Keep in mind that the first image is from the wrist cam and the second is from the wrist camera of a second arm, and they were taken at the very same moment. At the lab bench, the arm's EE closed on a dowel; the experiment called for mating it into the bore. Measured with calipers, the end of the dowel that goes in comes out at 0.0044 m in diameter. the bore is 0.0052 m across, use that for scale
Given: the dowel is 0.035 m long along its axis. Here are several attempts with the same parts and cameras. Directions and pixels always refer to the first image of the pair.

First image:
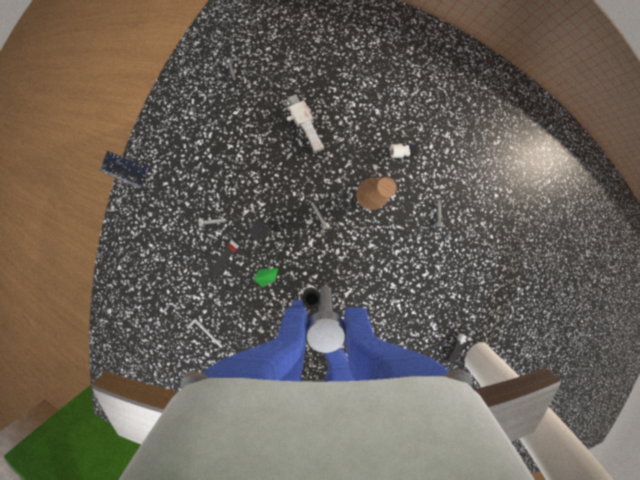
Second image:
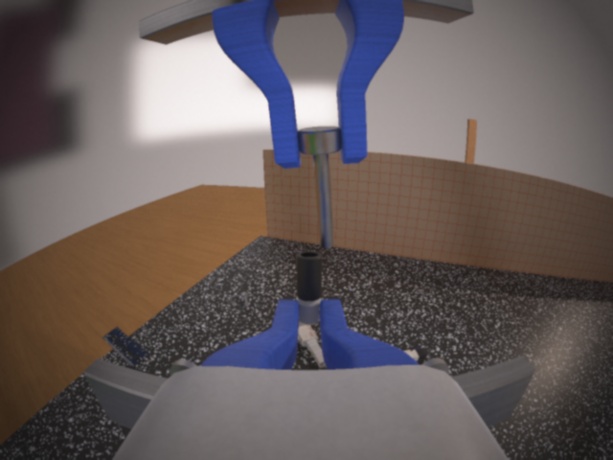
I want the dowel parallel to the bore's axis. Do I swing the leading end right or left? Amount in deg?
left, 4.3°
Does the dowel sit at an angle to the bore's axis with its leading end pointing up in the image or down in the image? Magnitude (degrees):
up, 17.0°
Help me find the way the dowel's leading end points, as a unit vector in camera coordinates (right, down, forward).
[0.02, -0.18, 0.98]
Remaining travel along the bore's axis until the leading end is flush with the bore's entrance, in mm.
2.2 mm

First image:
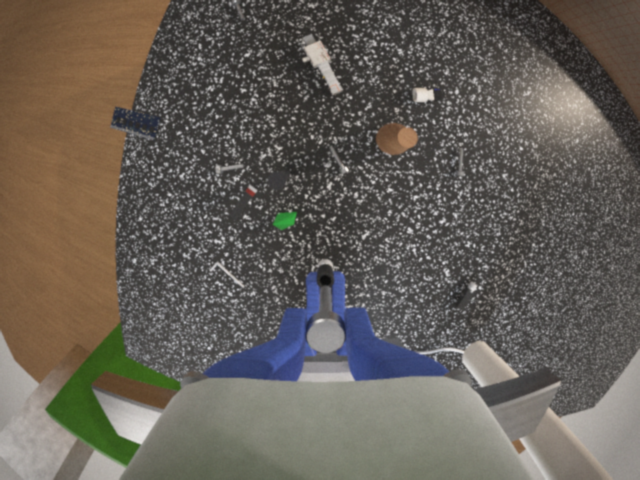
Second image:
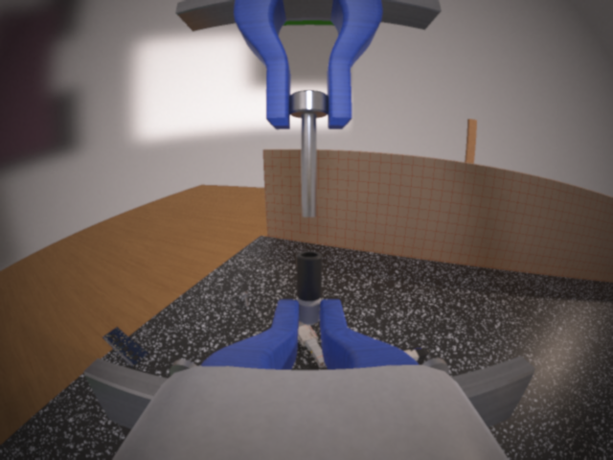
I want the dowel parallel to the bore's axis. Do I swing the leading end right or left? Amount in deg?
0.0°
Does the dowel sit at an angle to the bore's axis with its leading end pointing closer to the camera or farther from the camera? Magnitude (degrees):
0.0°
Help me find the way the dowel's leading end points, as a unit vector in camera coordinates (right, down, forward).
[0.02, -0.18, 0.98]
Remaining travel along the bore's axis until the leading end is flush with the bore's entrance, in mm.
11.8 mm

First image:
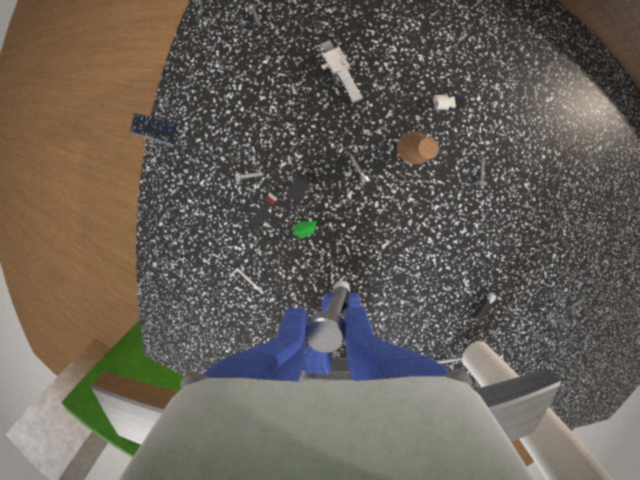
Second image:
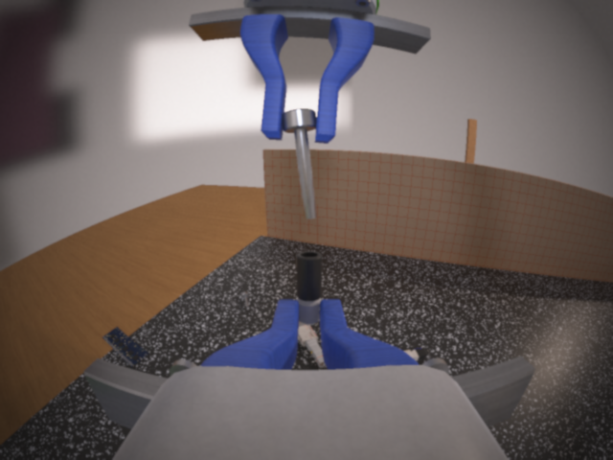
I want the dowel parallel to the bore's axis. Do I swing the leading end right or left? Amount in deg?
left, 6.3°
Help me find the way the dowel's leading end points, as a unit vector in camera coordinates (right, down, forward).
[0.21, -0.18, 0.96]
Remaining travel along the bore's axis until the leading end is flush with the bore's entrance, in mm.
9.4 mm

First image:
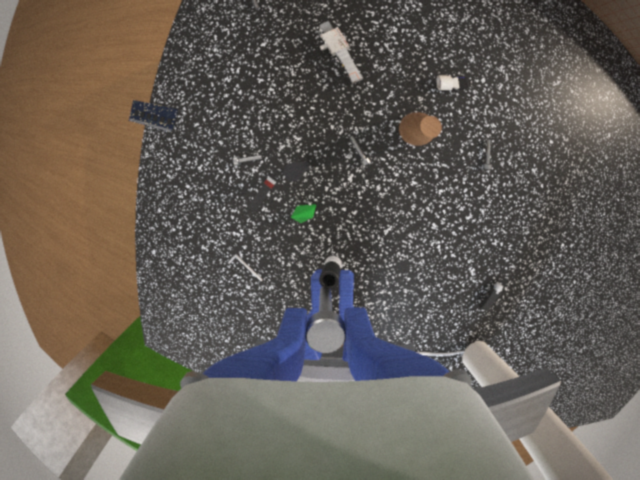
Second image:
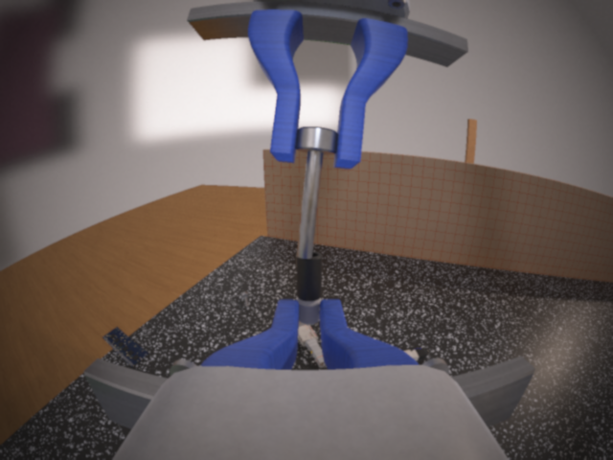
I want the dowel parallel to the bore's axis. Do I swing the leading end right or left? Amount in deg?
right, 5.7°
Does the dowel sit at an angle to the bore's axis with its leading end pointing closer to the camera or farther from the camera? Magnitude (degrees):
farther, 2.8°
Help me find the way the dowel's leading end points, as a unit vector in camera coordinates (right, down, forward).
[0.02, -0.18, 0.98]
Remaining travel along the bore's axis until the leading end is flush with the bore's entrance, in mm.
0.8 mm
